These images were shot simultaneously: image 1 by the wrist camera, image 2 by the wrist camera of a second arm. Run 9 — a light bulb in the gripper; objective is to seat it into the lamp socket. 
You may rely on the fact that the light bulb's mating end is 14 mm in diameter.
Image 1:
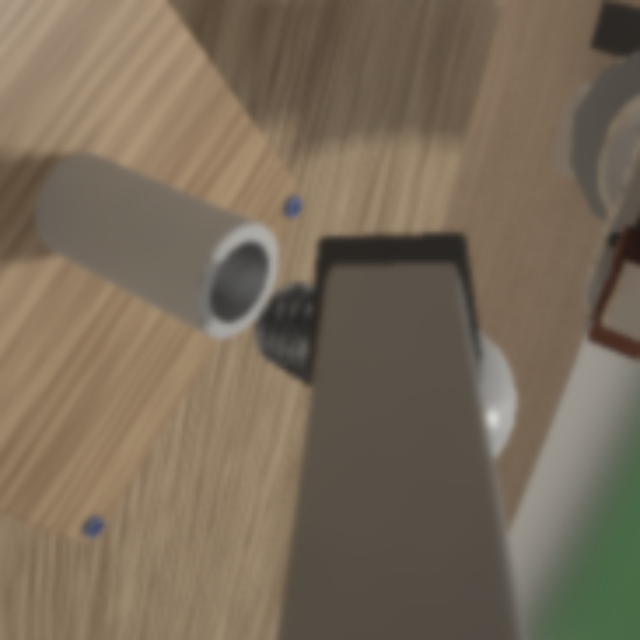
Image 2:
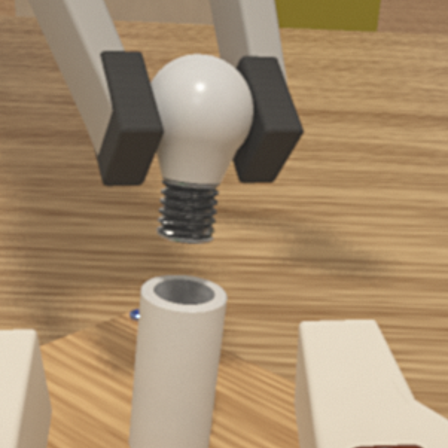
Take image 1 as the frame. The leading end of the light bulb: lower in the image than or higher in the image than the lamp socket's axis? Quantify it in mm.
lower, 2.4 mm

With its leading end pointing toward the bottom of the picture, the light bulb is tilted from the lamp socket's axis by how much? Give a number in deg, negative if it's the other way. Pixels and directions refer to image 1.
-4

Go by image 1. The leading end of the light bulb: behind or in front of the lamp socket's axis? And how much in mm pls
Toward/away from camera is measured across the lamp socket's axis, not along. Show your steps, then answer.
Image 1: leading end at [285, 320], lamp socket at [240, 282]
Image 2: leading end at [184, 237], lamp socket at [184, 291]
Let g be the gap along the axis, d the offset away from image 1's camera, and s the offset downward in image 1
s ≈ 2.4 mm
In image 1 it looks 9.0 mm out along the axis: 0.82 g + 0.57 d - 0.01 s = 9.0
In image 2 it looks 12.6 mm out along the axis: 0.91 g - 0.37 d + 0.18 s = 12.6
Solving: g = 12.5 mm, d = -2.1 mm
Answer: in front, 2.1 mm

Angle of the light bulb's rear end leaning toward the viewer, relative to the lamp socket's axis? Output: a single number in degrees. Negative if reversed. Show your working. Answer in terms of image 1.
If it were straight, the light bulb would be seen about 58° from end-on
It's seen about 50° from end-on
Its rear end leans 58 - 50 = 8° toward the viewer, so its leading end points away from the viewer
Answer: 8
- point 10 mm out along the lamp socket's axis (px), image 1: [286, 304]
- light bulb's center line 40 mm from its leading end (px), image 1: [486, 435]
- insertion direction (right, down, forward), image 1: [-0.80, -0.30, 0.52]
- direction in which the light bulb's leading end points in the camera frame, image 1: [-0.70, -0.31, 0.64]
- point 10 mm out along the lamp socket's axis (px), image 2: [188, 252]
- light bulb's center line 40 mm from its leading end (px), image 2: [203, 62]
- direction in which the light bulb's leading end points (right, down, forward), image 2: [-0.11, 0.96, 0.26]
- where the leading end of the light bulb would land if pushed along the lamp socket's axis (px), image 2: [180, 286]
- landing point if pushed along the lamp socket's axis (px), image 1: [227, 292]

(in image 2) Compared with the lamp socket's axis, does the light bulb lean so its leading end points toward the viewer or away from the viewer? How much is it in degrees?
toward, 9°

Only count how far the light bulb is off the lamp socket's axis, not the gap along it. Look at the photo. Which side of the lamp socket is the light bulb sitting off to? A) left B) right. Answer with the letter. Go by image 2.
A
